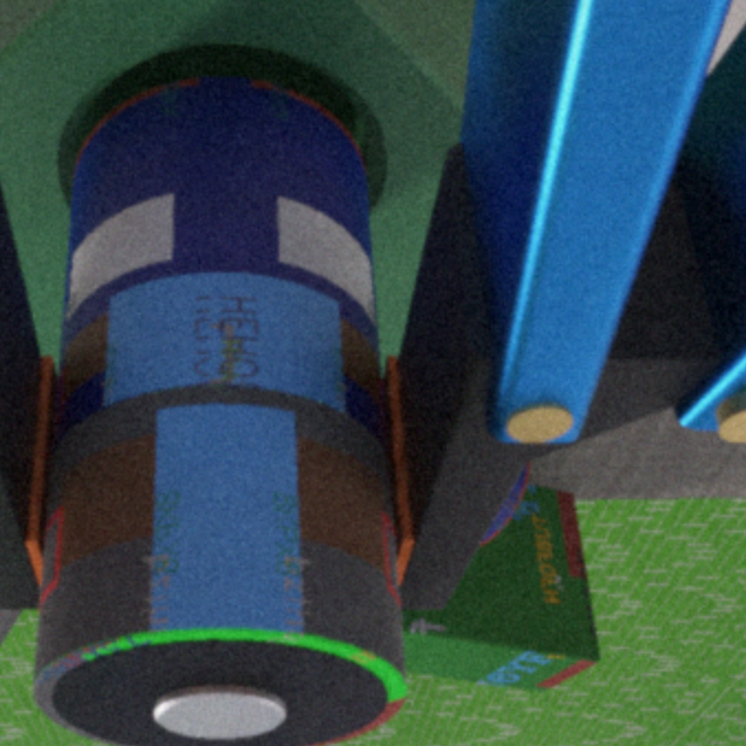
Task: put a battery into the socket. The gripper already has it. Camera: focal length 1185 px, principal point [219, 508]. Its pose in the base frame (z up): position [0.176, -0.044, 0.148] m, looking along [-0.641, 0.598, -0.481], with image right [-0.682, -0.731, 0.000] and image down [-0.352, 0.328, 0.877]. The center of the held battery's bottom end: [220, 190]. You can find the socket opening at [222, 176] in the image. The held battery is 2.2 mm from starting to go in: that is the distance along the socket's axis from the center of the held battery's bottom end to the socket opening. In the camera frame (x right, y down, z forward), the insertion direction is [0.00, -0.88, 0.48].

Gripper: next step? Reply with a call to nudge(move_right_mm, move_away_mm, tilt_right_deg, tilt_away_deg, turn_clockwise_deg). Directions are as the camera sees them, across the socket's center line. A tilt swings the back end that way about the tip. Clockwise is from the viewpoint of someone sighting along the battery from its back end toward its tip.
nudge(0.3, 0.2, 0, 0, 0)

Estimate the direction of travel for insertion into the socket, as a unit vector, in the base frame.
[0.00, 0.00, -1.00]

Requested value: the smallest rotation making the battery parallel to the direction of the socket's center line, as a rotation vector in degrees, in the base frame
[0, 0, 0]

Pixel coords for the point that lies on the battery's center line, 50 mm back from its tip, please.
[220, 591]

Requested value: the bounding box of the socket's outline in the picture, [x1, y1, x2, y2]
[75, 58, 369, 272]

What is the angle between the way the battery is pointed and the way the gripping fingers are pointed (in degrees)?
90°

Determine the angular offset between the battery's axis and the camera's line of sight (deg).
46°

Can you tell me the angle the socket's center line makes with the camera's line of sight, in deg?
46°

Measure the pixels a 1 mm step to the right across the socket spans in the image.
8.7

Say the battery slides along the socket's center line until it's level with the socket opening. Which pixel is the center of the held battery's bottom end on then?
[220, 175]

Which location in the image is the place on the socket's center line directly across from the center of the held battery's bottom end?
[222, 191]

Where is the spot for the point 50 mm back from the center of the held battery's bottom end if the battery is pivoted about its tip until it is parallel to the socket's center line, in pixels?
[220, 591]
